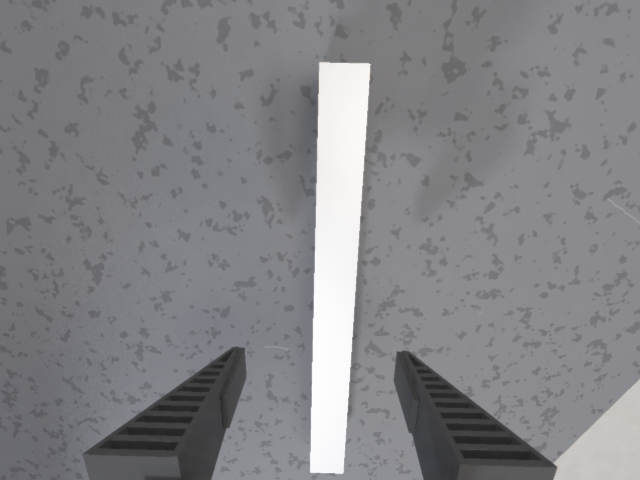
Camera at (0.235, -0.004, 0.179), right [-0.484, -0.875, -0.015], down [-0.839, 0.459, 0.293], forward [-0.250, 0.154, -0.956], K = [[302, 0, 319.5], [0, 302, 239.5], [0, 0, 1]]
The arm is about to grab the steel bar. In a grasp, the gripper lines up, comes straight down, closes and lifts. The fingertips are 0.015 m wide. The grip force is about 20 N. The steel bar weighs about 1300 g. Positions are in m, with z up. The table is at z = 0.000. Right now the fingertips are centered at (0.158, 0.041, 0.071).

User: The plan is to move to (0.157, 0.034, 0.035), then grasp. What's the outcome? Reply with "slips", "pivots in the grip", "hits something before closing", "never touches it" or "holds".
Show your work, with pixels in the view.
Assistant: Open fingertips: (273, 314) and (391, 317)
Their height above the table: 0.035 m
Way in: clear.
Between the pads: nothing. They close 0.004 m short of it.
Answer: never touches it

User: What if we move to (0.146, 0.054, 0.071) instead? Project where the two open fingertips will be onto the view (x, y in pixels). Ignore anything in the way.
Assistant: (235, 392) and (378, 396)

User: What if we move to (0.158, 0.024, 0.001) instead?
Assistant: (295, 277) and (394, 280)

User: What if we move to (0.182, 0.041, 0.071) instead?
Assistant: (214, 319) and (370, 323)

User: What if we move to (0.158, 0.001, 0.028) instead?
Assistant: (326, 280) and (444, 283)

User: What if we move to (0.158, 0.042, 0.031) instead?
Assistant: (262, 314) and (377, 316)

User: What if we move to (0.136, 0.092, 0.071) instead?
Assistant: (180, 439) and (315, 442)

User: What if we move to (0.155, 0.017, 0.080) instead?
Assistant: (294, 360) and (459, 364)
